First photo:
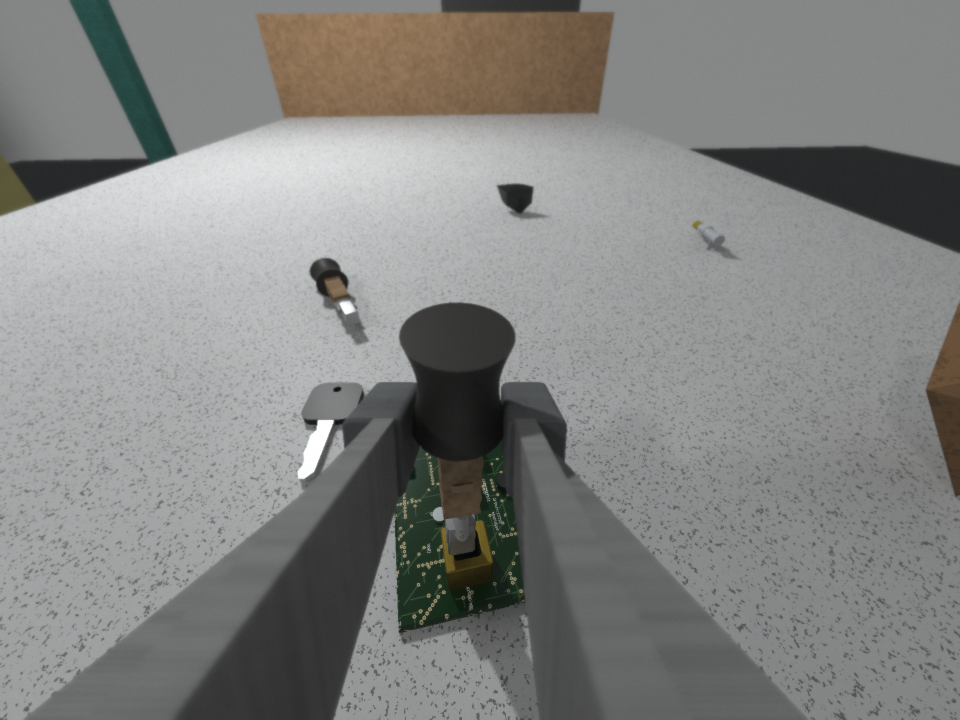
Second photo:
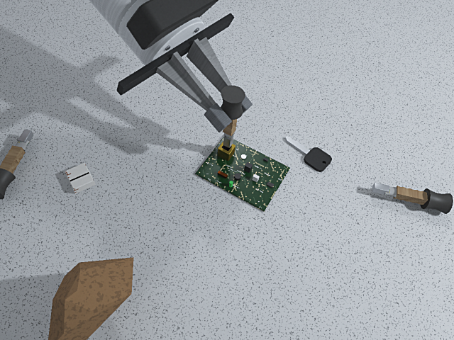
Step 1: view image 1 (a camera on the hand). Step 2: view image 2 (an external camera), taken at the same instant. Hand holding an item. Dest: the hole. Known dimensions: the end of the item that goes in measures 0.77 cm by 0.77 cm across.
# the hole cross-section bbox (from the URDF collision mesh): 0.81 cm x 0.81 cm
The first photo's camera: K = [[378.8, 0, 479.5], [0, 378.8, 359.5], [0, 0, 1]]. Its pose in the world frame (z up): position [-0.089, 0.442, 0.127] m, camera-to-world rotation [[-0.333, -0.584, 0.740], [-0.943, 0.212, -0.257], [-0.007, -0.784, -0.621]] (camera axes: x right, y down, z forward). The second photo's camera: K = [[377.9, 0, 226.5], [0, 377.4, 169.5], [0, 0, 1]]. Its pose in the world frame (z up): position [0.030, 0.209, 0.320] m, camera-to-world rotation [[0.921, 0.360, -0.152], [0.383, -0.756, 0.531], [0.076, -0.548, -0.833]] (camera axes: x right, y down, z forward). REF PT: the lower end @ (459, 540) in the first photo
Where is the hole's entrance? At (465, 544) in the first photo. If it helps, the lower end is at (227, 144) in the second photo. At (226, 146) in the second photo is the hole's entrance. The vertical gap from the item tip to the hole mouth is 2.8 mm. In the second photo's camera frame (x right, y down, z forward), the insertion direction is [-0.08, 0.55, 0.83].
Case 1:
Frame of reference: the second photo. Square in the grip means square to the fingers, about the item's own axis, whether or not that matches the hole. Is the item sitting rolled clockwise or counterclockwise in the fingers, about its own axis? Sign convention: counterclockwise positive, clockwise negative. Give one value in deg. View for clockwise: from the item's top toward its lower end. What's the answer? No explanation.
11
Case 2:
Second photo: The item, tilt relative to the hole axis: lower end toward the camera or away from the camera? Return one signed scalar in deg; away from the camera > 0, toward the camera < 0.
2
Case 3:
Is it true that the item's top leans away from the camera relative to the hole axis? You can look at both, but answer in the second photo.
no
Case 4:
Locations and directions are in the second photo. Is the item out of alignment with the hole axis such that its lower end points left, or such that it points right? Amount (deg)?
1 degree right
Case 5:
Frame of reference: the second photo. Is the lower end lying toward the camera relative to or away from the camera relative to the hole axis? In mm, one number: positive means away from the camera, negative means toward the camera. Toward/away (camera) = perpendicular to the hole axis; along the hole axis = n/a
1.5
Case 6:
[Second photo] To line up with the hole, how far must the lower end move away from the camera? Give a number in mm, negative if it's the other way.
-1.5
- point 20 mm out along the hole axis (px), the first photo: (463, 507)
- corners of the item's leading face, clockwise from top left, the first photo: (445, 530), (470, 525), (475, 551), (448, 556)
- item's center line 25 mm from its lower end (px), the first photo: (459, 491)
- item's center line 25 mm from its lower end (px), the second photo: (229, 128)
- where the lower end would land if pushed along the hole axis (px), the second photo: (227, 145)
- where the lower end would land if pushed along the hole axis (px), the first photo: (460, 545)
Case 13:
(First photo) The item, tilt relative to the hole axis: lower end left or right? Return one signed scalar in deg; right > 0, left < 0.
-2
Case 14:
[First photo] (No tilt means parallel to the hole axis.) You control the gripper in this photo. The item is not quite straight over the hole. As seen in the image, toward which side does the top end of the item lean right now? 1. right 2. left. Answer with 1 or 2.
1
